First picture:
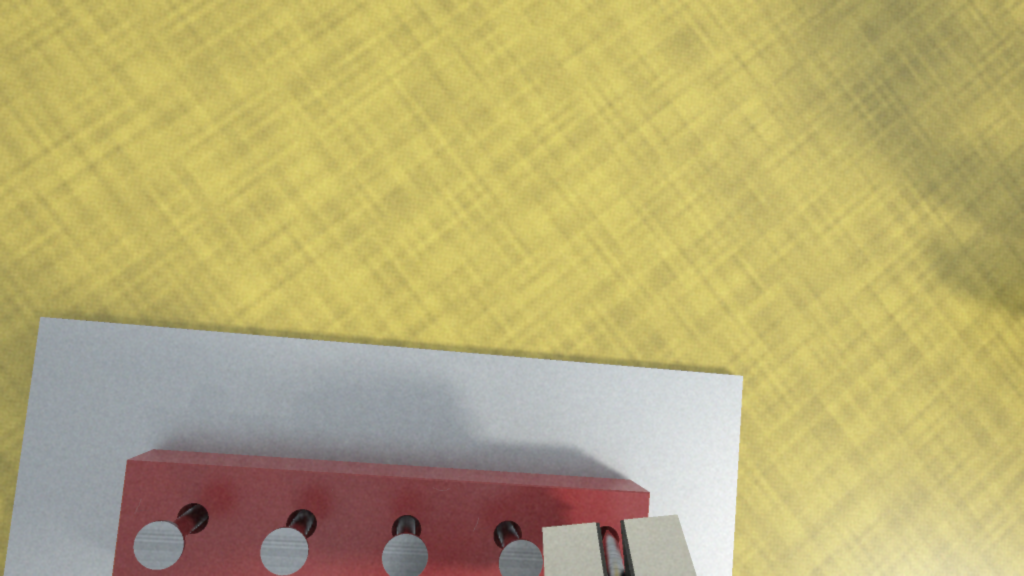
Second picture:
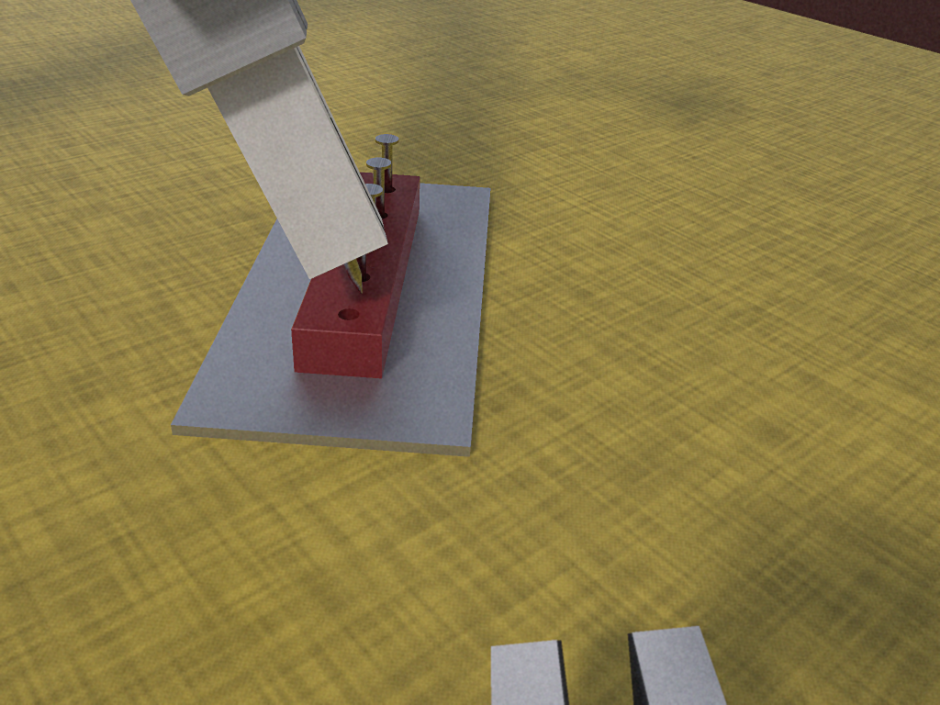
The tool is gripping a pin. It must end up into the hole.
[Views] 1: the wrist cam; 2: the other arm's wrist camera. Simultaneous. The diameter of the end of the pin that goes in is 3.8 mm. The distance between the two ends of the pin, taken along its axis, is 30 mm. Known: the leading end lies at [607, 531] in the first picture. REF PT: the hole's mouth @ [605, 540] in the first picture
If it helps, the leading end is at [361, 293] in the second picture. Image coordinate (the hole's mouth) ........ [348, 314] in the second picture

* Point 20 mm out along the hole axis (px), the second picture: [347, 254]
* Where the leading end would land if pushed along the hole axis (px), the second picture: [361, 312]
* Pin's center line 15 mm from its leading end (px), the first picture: [615, 575]
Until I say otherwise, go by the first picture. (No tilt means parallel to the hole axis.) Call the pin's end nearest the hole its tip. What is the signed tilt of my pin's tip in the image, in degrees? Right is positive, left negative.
9°
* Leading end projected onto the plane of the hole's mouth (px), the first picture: [599, 523]
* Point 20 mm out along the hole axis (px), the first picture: [632, 568]
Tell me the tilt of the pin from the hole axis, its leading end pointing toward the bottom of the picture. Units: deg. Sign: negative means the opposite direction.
-18
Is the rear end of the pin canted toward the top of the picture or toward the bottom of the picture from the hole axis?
Down
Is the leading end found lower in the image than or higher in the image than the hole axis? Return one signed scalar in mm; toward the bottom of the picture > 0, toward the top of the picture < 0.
-3.7
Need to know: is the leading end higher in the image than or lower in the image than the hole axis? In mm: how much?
Higher, 3.7 mm
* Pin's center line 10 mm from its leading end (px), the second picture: [350, 262]
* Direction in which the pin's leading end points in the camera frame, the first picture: [0.03, -0.24, 0.97]
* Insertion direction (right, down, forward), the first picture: [-0.13, 0.08, 0.99]
